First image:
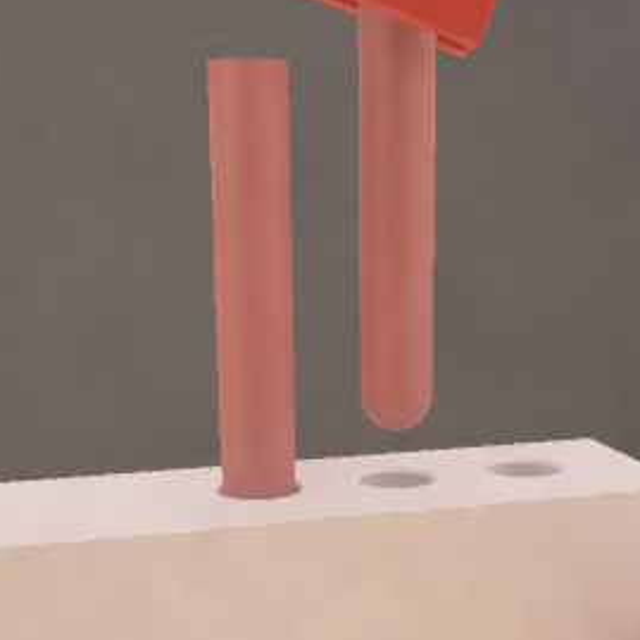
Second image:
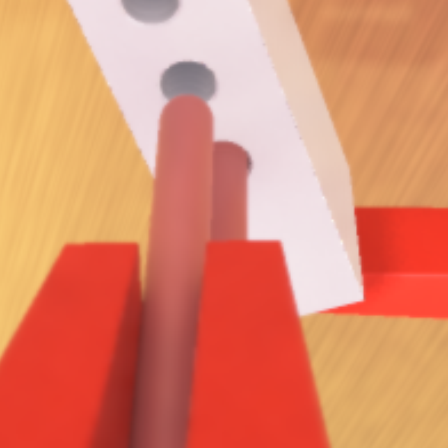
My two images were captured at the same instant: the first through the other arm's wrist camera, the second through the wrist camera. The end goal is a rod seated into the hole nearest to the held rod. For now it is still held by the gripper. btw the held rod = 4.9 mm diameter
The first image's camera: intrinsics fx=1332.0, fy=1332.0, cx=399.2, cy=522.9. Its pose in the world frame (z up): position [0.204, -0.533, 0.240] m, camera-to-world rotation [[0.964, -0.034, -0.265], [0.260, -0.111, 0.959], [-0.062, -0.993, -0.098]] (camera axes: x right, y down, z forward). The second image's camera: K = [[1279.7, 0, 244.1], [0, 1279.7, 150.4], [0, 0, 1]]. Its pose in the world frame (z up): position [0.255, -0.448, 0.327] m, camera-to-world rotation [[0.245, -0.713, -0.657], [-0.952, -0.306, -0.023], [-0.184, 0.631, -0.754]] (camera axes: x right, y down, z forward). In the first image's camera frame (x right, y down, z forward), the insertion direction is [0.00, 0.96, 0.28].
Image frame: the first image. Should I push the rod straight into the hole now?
Yes. It's lined up and straight, so slide it straight in.
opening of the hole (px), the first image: [395, 477]
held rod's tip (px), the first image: [396, 428]
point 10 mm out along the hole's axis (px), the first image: [395, 333]
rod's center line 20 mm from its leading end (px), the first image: [396, 124]
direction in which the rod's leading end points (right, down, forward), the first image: [0.00, 0.96, 0.28]
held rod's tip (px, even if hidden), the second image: [187, 106]
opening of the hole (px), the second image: [188, 86]
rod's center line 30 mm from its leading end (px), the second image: [172, 340]
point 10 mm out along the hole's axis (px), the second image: [184, 149]
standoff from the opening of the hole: 3.5 mm
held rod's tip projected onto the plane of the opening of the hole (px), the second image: [188, 85]
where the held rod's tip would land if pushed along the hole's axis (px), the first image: [395, 477]
